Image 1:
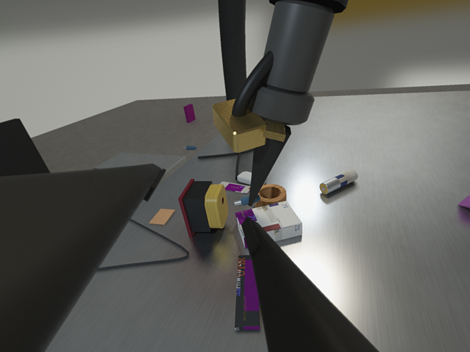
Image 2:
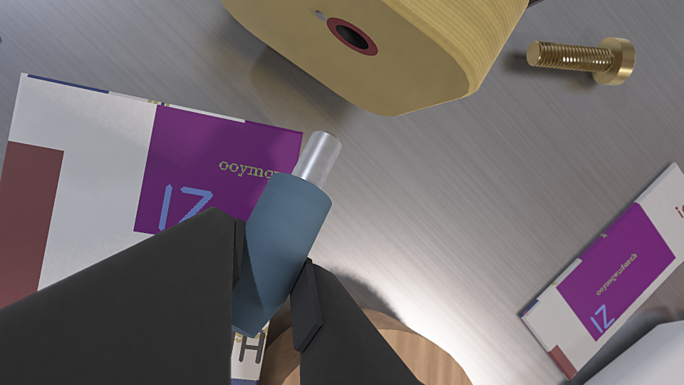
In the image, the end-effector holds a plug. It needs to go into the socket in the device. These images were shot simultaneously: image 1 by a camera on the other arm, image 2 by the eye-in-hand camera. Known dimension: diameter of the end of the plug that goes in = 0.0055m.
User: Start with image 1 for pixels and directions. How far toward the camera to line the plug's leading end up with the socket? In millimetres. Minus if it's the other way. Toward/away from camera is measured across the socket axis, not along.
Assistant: 11

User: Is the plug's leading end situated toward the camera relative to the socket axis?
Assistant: No

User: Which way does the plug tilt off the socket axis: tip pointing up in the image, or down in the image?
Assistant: Down

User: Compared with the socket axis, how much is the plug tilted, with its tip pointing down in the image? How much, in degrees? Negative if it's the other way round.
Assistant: 13

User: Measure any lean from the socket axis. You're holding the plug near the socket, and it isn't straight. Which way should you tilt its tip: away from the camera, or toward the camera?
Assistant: toward

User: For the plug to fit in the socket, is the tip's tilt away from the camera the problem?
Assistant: Yes

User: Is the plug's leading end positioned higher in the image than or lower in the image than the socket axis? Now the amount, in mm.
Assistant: Lower, 4 mm

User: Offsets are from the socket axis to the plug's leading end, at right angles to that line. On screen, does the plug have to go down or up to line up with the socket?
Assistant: Up
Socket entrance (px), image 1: [222, 200]
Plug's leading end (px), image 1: [234, 203]
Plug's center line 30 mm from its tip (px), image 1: [255, 198]
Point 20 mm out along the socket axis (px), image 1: [238, 200]
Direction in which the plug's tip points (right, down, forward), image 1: [-0.92, 0.26, 0.30]
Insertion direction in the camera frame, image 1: [-0.98, 0.02, 0.21]
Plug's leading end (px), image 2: [328, 136]
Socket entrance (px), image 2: [352, 37]
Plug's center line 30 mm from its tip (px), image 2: [248, 296]
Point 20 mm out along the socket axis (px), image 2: [283, 145]
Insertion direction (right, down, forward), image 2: [0.52, -0.85, 0.13]
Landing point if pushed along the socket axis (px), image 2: [368, 73]
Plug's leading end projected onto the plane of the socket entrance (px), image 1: [225, 203]

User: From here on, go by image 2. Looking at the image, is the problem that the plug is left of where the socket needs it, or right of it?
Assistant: It's right of it.

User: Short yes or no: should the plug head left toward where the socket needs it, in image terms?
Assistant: Yes
